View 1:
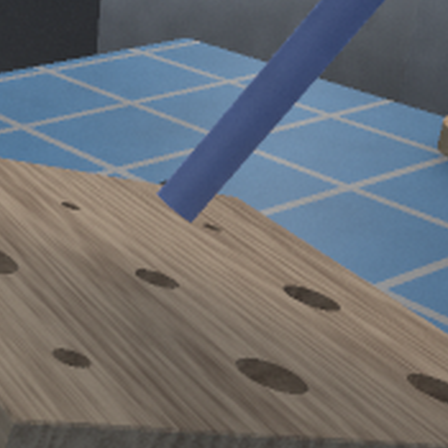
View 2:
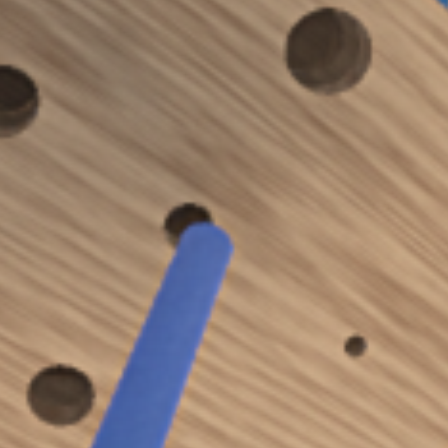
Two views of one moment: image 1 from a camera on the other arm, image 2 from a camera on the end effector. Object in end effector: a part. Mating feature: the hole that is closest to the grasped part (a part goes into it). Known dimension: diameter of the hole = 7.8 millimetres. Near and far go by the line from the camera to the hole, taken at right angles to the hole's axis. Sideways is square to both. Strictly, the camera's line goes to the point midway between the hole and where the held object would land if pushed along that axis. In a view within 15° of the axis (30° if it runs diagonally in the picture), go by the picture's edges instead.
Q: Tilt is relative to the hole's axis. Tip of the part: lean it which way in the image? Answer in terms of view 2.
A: Left

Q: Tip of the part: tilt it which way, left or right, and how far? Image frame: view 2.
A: 21° to the left

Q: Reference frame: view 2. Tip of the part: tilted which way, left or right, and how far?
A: 21° to the right

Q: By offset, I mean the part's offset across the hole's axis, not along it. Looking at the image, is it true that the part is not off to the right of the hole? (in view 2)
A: No

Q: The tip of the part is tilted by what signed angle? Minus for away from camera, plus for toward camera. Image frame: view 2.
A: +6°

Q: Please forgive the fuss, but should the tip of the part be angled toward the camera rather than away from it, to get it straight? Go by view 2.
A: No
